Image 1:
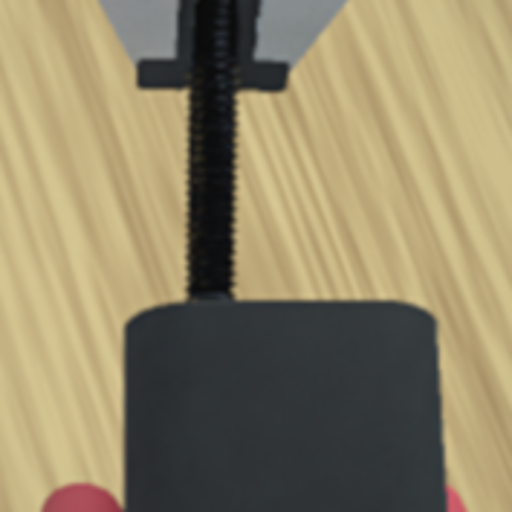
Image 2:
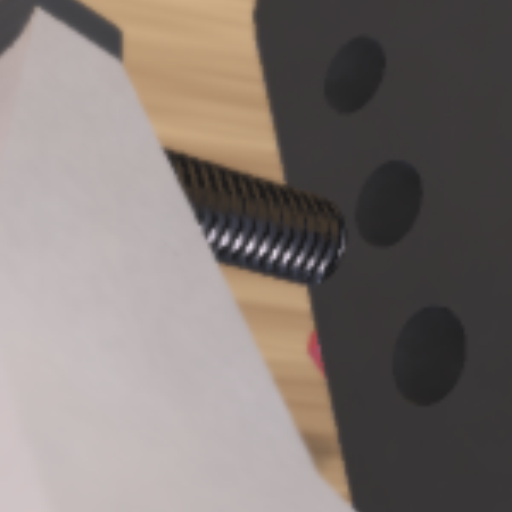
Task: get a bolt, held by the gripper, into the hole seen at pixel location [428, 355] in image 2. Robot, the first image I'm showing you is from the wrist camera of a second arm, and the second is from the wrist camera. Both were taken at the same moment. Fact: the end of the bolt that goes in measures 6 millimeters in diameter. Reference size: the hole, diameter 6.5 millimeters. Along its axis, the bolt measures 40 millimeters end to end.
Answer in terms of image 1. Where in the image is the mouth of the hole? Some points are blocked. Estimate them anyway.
(217, 369)

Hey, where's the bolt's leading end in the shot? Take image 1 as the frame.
(210, 303)

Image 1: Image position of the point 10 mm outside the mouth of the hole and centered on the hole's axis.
(215, 278)

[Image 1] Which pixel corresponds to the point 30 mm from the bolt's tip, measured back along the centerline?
(213, 34)

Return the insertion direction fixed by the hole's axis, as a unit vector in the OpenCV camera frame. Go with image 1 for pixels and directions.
[0.01, 0.98, -0.19]

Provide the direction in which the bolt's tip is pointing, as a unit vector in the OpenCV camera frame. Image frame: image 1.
[-0.01, 1.00, -0.02]

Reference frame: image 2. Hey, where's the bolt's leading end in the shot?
(314, 241)

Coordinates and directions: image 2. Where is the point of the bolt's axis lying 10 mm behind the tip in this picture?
(213, 212)

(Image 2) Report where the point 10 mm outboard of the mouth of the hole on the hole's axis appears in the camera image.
(325, 310)

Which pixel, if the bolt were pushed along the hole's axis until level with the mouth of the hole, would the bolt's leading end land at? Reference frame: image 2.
(406, 283)

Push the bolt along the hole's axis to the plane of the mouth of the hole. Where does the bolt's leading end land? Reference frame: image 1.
(211, 384)

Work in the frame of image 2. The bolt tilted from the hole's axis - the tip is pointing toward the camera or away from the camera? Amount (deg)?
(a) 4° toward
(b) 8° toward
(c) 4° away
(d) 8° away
d

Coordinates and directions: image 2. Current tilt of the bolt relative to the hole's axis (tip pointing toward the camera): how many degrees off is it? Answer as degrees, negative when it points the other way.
-8

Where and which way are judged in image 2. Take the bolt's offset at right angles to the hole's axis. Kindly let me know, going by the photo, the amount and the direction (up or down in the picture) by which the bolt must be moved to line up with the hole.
Down, 3.7 mm

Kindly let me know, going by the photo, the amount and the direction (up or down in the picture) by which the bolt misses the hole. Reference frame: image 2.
Up, 3.7 mm

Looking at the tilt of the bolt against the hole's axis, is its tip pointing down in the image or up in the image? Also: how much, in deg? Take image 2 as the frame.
Up, 6°

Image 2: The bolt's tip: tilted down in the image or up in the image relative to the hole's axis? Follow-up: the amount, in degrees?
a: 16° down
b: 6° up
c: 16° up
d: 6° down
b

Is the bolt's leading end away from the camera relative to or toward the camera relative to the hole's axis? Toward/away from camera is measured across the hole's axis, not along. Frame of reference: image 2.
Away

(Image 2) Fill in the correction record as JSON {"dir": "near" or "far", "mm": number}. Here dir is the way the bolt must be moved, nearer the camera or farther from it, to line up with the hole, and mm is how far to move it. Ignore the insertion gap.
{"dir": "near", "mm": 4.2}

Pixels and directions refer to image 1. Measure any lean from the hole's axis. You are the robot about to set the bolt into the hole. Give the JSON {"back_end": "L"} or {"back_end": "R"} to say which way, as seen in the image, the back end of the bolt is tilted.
{"back_end": "R"}

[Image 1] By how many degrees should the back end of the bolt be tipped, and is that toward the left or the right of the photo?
2°, toward the left.
